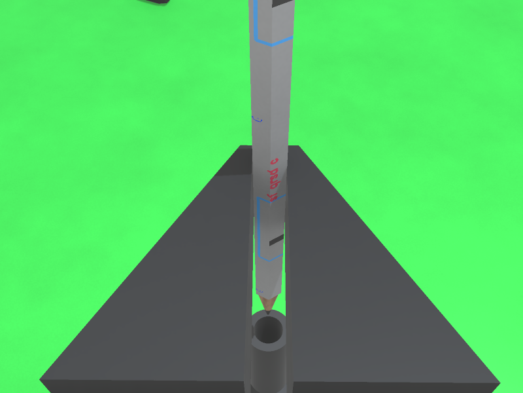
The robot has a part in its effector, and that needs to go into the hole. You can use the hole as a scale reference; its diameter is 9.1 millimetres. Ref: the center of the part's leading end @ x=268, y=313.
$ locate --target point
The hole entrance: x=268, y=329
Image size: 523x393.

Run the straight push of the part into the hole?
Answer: Yes. It's lined up and straight, so guide it straight in.
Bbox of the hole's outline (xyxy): [253, 316, 282, 343]
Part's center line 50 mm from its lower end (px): x=269, y=212
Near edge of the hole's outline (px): x=268, y=343
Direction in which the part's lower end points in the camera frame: [0.00, 0.62, 0.79]
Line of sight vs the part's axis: 26°
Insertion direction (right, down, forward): [0.01, 0.62, 0.79]
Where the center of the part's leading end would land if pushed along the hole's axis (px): x=268, y=330
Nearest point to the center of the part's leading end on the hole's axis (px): x=268, y=312
